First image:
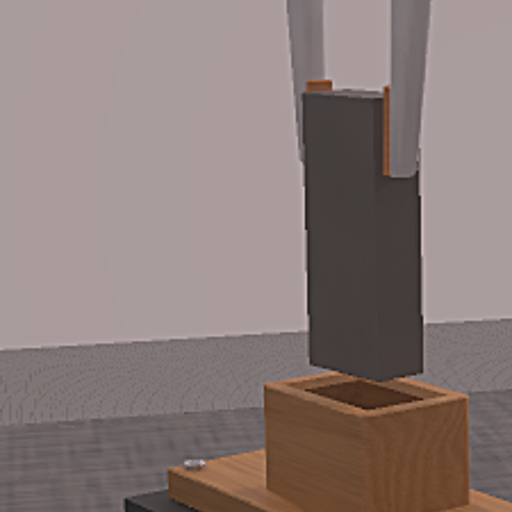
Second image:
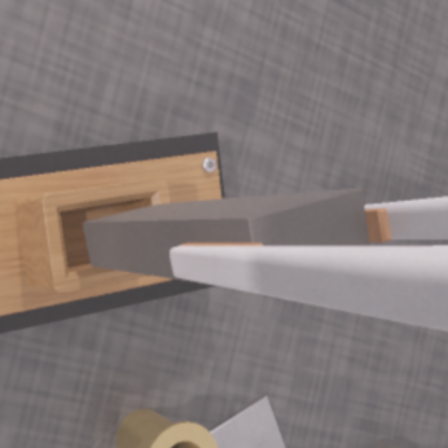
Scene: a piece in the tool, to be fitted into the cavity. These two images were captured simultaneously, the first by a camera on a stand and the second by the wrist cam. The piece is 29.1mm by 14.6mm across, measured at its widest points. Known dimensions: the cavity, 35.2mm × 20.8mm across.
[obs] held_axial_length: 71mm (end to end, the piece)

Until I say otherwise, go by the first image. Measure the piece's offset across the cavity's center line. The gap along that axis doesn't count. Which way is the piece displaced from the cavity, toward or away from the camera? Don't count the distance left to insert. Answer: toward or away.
toward
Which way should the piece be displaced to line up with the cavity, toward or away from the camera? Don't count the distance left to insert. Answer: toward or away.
away
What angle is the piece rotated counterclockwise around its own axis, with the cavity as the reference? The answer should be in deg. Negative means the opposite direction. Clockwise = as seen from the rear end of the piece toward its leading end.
+4
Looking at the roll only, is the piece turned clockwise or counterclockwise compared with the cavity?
Counterclockwise
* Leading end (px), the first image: (365, 369)
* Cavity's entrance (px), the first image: (364, 389)
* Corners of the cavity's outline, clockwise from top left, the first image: (293, 384), (359, 372), (437, 395), (369, 407)
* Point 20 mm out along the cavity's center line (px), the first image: (362, 313)
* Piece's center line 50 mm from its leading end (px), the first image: (361, 176)
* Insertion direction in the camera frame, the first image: [0.01, 0.99, 0.13]
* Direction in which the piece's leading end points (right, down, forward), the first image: [0.01, 0.99, 0.13]
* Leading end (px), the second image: (125, 234)
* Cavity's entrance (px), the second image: (113, 234)
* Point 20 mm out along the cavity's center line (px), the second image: (146, 234)
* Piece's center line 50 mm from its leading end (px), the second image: (235, 236)
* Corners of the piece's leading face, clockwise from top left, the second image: (82, 222), (158, 203), (166, 245), (90, 266)
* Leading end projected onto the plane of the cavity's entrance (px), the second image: (116, 234)
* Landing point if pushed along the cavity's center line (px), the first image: (366, 390)
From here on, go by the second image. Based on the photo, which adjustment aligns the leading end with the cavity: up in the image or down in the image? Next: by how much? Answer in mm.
0.0 mm
